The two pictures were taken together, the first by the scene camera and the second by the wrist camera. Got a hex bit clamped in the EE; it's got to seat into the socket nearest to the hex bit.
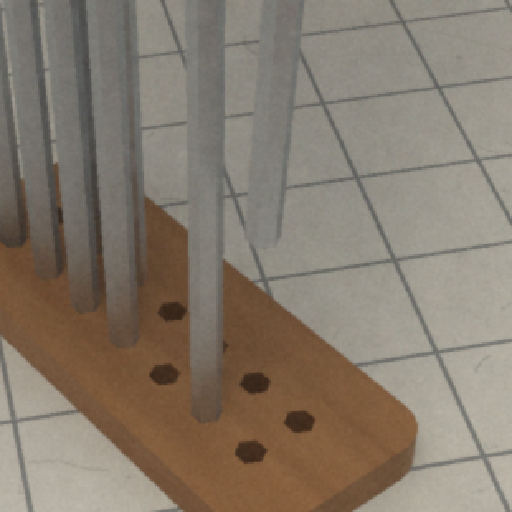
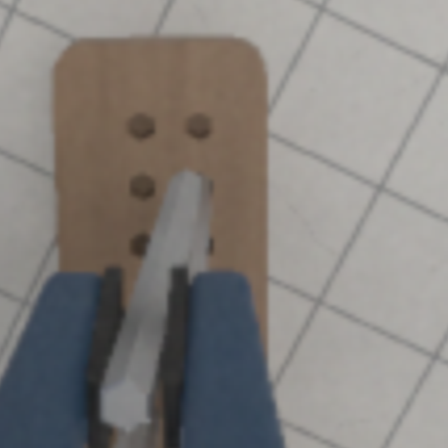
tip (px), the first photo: (262, 238)
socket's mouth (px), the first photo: (250, 451)
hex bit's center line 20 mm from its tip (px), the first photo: (274, 109)
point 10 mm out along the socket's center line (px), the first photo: (252, 405)
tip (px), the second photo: (186, 185)
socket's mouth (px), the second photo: (199, 126)
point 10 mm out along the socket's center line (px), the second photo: (197, 139)
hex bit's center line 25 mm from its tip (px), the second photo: (174, 230)
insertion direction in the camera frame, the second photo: [0.00, -0.24, 0.97]
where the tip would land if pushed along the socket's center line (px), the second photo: (195, 123)
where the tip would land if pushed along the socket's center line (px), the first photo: (255, 452)
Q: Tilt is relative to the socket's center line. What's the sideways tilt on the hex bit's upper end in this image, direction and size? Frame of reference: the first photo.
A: Right, 2°
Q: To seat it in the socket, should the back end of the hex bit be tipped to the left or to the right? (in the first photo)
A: left
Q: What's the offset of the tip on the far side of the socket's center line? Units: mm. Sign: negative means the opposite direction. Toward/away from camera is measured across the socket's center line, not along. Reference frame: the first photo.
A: 0.0
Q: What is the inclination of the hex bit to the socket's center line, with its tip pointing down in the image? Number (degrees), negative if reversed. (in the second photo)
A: 2
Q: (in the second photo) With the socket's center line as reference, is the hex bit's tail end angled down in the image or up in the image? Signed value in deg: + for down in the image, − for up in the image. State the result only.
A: -2
